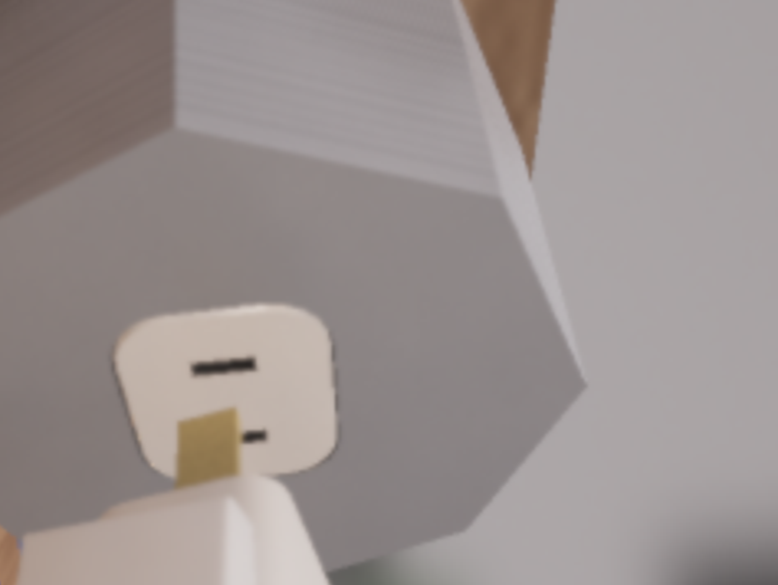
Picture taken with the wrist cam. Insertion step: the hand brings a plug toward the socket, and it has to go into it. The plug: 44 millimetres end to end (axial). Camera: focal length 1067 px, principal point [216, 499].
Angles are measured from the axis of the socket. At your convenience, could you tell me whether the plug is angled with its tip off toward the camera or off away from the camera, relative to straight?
Away

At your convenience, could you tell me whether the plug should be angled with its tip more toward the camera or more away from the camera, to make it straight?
Toward

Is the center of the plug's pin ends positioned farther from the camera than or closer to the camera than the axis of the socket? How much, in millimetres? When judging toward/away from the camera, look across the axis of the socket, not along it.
closer, 1.3 mm

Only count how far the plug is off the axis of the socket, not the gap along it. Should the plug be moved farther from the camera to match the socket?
Yes

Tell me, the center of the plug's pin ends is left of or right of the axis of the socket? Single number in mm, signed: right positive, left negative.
-0.4

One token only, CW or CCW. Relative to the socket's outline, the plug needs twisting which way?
CW

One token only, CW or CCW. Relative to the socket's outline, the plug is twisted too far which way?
CCW

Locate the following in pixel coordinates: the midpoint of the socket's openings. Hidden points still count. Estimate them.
[230, 404]

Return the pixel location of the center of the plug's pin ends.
[228, 458]

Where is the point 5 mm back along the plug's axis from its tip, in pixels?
[228, 491]

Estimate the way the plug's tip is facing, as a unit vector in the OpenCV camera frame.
[0.01, -0.72, 0.69]

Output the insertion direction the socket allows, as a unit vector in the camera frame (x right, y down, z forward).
[-0.02, -0.82, 0.57]

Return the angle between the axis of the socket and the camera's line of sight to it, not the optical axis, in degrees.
50 degrees

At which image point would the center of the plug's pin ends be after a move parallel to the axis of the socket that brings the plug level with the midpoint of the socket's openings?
[227, 396]
